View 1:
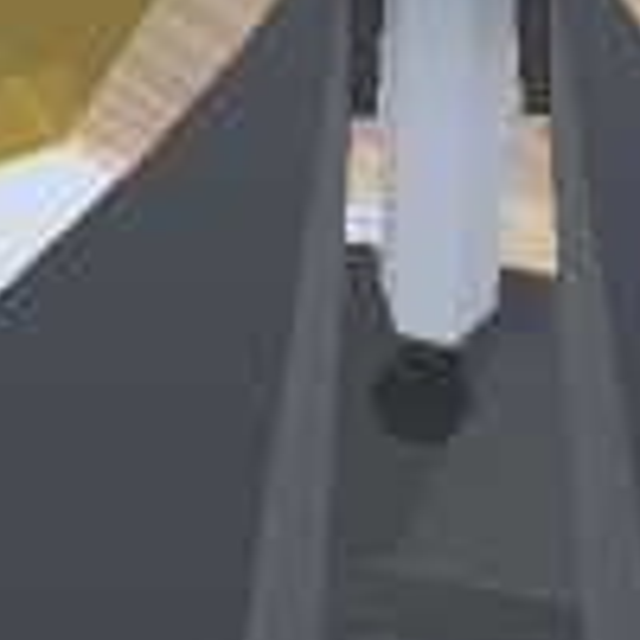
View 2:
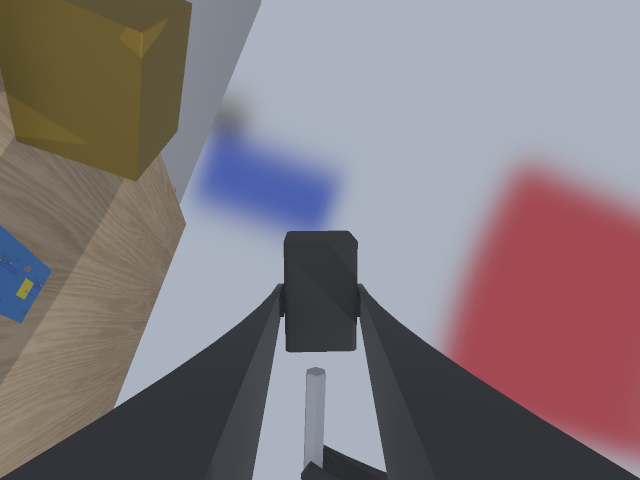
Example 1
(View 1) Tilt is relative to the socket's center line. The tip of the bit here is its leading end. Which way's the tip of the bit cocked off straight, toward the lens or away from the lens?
Toward

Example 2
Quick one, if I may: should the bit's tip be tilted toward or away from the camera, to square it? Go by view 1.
Away

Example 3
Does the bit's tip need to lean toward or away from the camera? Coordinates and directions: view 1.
It needs to lean away from the camera.

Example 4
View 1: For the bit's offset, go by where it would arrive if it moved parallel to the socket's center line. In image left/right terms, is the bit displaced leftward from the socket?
No

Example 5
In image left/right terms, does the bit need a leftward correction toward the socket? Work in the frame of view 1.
Yes
